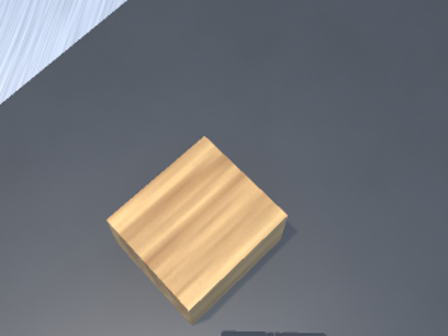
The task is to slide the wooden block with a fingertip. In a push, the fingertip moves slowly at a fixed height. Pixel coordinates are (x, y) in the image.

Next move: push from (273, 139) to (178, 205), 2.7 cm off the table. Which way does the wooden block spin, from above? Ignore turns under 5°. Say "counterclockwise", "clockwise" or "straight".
counterclockwise
